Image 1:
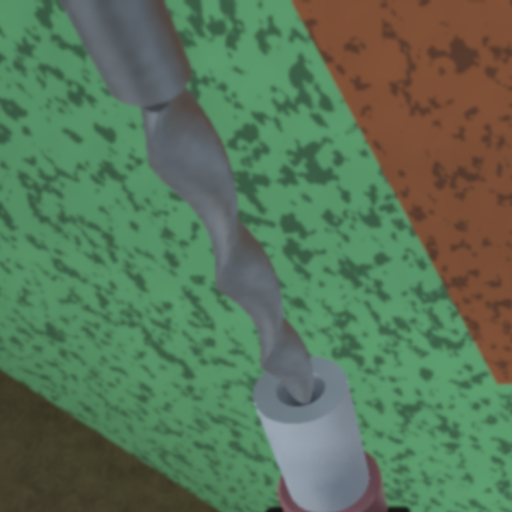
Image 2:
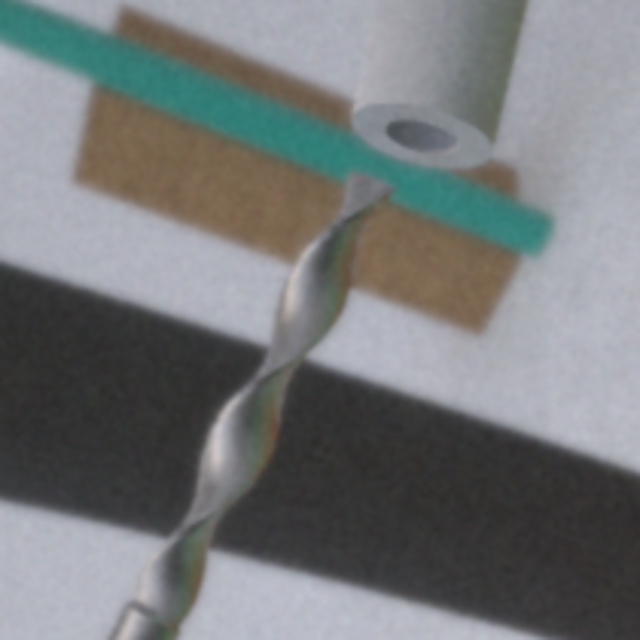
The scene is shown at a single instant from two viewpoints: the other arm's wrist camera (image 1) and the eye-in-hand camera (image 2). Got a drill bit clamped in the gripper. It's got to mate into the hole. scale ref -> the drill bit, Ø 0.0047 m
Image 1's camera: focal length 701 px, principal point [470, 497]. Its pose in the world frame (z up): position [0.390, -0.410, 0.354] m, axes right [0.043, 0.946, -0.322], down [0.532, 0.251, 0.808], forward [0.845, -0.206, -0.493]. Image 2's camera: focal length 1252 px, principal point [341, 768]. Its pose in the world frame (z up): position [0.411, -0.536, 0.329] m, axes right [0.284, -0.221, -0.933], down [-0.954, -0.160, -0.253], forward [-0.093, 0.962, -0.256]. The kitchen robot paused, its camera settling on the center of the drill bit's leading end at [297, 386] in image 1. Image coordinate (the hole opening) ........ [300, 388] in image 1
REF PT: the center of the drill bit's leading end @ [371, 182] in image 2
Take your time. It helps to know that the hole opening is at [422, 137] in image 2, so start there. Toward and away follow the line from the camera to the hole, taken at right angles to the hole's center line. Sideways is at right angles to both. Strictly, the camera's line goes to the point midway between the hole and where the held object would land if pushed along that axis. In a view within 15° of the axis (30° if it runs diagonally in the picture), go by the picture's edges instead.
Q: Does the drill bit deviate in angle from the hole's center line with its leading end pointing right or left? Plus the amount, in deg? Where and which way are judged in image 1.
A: Right, 4°
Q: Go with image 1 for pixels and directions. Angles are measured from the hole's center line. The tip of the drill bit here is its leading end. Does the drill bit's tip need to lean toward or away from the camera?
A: It needs to lean toward the camera.
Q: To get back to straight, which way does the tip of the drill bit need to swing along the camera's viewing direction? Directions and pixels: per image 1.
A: Toward the camera
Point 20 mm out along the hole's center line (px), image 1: [248, 221]
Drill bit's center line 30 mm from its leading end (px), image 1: [181, 143]
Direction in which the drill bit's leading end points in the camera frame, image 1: [0.01, 0.35, 0.94]
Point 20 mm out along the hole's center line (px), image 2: [357, 424]
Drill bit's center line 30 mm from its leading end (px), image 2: [181, 562]
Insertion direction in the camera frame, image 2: [0.22, -0.97, -0.11]
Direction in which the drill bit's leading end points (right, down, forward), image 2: [0.47, -0.87, -0.14]
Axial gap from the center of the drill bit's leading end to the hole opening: 3 mm
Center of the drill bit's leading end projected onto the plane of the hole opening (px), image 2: [382, 134]
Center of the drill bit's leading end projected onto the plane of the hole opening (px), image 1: [304, 408]
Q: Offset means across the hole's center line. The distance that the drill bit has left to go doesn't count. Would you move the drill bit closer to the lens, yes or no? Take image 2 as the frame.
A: Yes
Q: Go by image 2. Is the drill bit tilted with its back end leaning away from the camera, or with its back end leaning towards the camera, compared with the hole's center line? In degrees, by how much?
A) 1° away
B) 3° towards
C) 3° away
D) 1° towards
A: C
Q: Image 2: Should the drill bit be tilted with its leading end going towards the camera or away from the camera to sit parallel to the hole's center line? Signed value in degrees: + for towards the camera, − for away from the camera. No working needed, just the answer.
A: -3
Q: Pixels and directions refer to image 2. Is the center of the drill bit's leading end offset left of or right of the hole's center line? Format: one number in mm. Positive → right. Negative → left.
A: -3
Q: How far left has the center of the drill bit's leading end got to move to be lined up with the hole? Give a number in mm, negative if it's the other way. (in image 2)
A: -3
